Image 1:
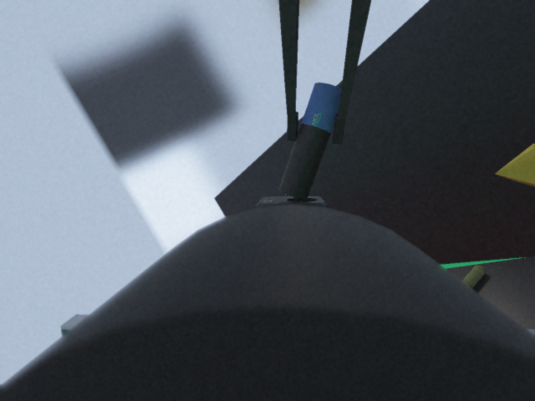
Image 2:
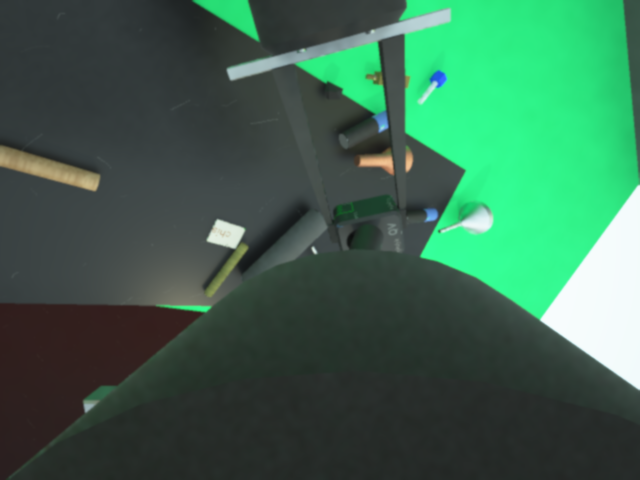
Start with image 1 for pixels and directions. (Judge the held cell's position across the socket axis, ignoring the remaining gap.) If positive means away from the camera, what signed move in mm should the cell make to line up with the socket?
+5.1 mm
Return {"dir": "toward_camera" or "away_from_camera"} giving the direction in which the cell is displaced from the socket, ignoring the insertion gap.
{"dir": "toward_camera"}
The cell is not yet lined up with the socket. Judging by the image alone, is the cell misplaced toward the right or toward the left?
Toward the left
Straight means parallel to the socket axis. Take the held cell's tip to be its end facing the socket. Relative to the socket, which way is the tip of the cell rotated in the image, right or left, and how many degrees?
Left, 19 degrees
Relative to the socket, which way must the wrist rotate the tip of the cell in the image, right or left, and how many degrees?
Right, 19 degrees
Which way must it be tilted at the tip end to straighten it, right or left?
right
